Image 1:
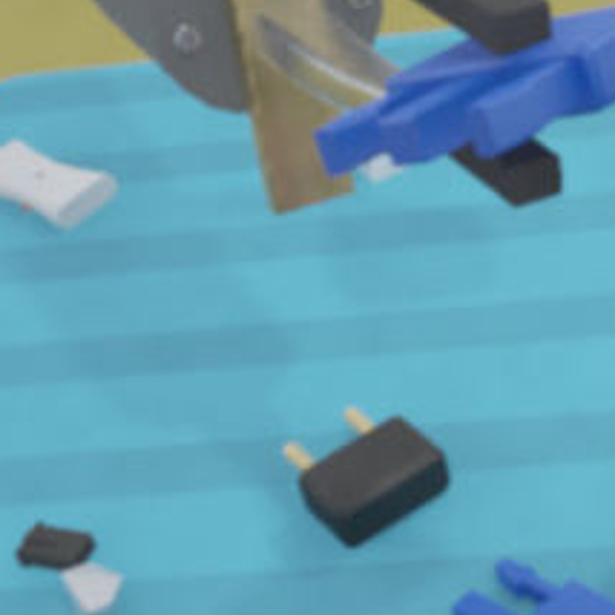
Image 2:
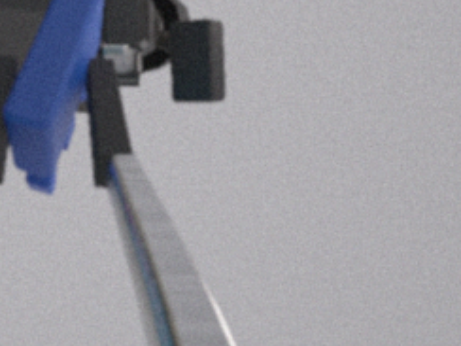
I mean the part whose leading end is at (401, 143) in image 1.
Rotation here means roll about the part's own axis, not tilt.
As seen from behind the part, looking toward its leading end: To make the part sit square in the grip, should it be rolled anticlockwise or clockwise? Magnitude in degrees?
anticlockwise, 17°
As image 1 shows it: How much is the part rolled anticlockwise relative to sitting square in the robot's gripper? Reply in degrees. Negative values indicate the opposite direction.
17
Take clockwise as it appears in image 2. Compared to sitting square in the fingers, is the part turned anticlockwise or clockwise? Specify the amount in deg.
clockwise, 17°
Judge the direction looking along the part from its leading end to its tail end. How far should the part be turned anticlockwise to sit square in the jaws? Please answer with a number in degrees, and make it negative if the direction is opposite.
-17
